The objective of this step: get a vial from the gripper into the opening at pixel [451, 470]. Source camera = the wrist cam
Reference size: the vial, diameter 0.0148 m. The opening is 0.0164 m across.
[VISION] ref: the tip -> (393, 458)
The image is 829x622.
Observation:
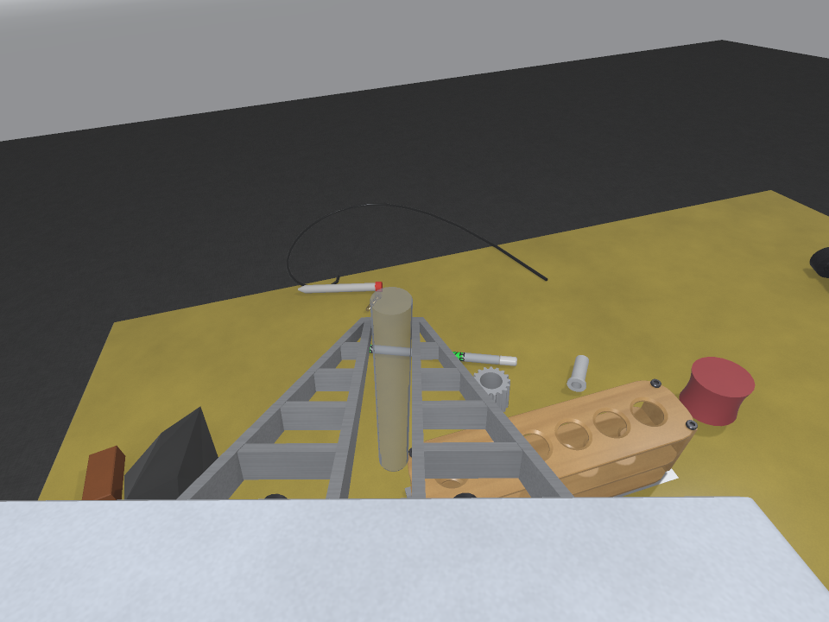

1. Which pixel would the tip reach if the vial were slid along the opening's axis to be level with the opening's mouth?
(395, 468)
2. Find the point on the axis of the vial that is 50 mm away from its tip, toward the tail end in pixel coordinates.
(392, 398)
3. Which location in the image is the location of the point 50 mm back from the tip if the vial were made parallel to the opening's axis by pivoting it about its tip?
(383, 399)
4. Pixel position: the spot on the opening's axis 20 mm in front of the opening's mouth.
(451, 449)
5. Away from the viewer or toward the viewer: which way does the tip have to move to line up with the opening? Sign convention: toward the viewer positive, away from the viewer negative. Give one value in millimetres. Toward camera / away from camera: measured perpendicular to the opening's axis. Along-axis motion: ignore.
3.7
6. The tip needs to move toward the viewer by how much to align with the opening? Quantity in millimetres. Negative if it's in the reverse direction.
3.7
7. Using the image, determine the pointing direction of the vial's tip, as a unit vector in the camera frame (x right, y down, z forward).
[-0.02, 0.74, 0.67]
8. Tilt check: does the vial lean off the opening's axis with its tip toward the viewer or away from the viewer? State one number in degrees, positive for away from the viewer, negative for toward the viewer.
0
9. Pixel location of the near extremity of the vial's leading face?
(394, 471)
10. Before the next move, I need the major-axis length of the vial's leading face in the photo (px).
26 px
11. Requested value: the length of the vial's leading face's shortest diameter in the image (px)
24 px
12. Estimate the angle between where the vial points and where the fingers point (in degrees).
74°
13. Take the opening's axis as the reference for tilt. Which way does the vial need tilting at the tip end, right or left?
Right
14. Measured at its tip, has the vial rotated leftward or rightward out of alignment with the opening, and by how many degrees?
Leftward, 4°
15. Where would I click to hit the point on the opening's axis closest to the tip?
(451, 460)
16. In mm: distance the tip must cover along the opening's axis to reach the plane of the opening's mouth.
9.5 mm
